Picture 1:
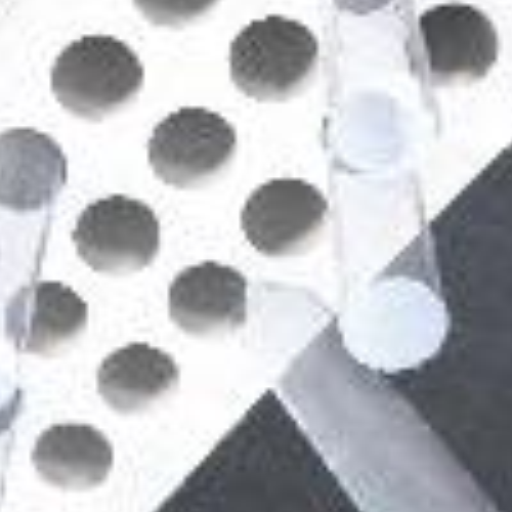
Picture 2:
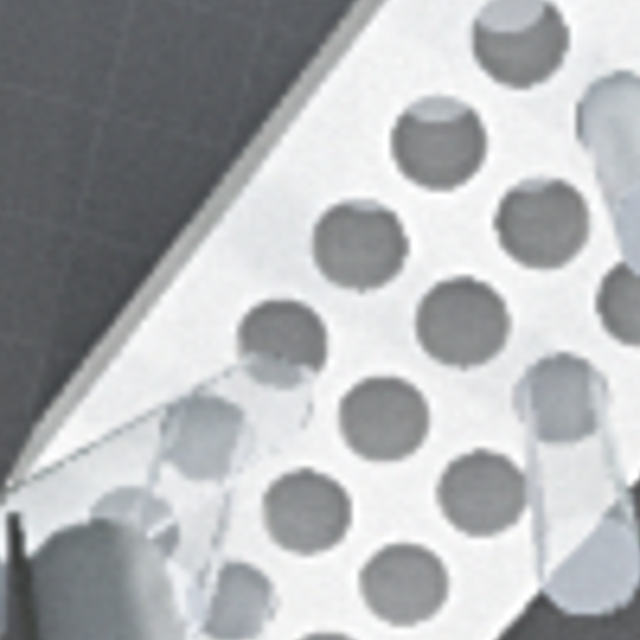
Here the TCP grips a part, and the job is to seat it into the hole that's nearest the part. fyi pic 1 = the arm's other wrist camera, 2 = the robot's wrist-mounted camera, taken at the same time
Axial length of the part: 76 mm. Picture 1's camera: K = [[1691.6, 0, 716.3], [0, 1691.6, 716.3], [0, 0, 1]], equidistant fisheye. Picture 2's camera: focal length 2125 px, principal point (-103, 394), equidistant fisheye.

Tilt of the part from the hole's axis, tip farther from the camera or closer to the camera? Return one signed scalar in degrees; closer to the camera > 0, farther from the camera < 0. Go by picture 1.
4

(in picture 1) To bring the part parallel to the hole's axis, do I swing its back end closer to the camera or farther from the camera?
closer

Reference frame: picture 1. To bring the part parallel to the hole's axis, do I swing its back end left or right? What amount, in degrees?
21° left

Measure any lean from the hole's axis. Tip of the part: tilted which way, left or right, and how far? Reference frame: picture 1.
21° to the left
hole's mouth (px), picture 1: (285, 218)
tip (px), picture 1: (256, 289)
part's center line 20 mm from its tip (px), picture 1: (335, 392)
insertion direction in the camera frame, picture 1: [-0.23, -0.67, 0.71]
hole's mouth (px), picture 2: (282, 343)
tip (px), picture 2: (304, 379)
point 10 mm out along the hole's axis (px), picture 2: (275, 374)
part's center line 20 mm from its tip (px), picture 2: (207, 437)
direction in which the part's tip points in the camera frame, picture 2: [0.58, -0.26, 0.78]
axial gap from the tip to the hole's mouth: 14.5 mm
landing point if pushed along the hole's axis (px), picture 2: (312, 333)
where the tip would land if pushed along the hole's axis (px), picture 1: (255, 227)

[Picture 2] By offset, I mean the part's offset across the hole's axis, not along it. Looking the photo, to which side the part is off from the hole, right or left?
Right

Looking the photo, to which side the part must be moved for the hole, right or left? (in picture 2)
Left
